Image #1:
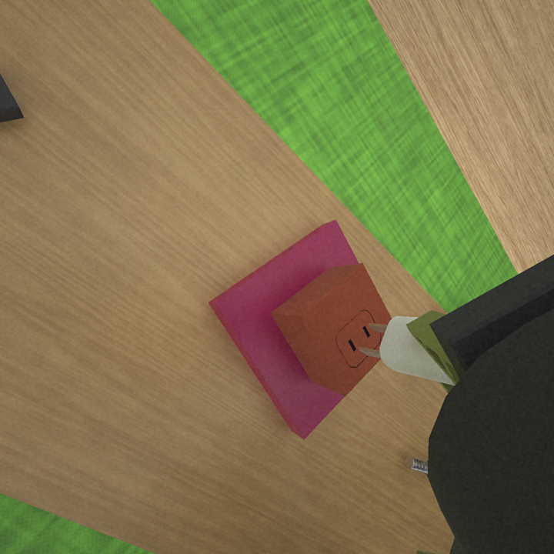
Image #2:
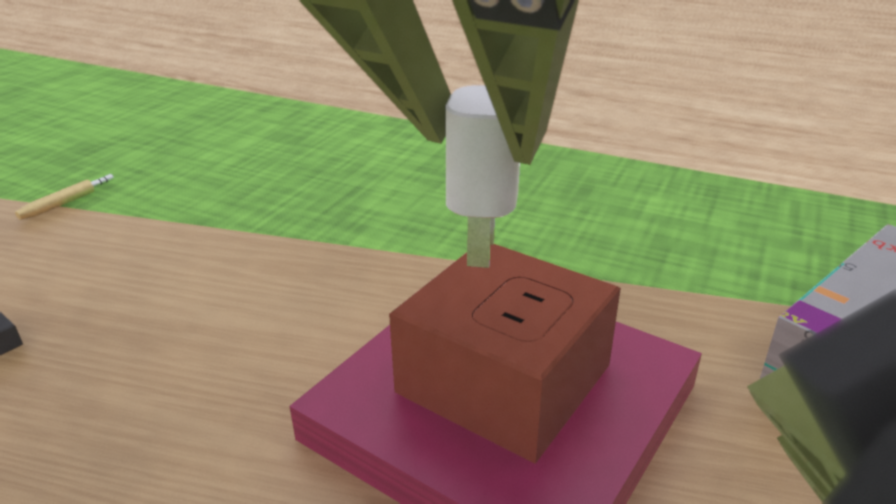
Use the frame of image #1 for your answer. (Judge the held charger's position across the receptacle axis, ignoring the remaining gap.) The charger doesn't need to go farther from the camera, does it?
Yes, it does.
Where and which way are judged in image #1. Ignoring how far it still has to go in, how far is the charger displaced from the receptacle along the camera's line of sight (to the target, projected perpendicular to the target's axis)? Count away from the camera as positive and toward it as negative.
-13.8 mm
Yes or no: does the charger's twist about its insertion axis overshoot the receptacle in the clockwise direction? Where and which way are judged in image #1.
No
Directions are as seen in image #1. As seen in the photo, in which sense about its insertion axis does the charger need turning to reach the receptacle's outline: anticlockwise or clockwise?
clockwise
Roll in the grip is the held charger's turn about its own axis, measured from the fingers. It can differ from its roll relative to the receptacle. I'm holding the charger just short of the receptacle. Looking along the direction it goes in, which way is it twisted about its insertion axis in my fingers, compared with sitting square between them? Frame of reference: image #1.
Counterclockwise
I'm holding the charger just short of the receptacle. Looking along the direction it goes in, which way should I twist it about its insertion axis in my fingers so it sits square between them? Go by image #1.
Clockwise
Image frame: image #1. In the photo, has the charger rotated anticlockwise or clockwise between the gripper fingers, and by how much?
It has rotated 21.9° anticlockwise between the fingers.
